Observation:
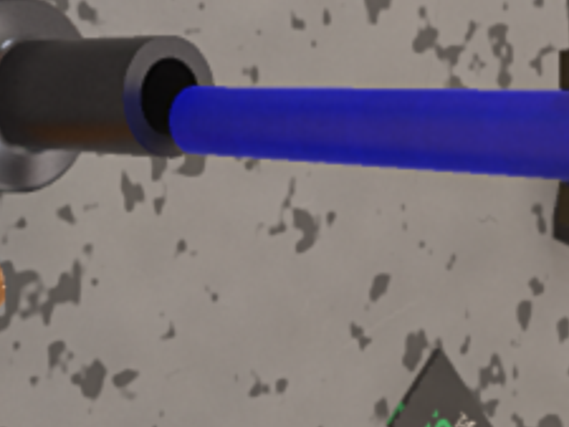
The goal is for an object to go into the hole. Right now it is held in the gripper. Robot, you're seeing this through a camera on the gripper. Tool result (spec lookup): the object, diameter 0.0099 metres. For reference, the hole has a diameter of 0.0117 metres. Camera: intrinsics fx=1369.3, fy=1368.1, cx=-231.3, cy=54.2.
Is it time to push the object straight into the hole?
No. Move the object 3.3 mm up in the image and 1.9 mm toward the camera. Then guide it straight in.
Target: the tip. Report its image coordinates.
x=195, y=120
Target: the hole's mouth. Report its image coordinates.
x=170, y=96
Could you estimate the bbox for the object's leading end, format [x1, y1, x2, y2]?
[169, 86, 220, 154]
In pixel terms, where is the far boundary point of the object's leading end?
x=220, y=120
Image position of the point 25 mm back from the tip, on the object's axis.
x=338, y=126
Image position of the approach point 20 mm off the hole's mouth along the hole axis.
x=279, y=98
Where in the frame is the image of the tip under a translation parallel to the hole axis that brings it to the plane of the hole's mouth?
x=179, y=119
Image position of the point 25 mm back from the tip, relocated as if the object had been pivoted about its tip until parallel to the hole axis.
x=339, y=126
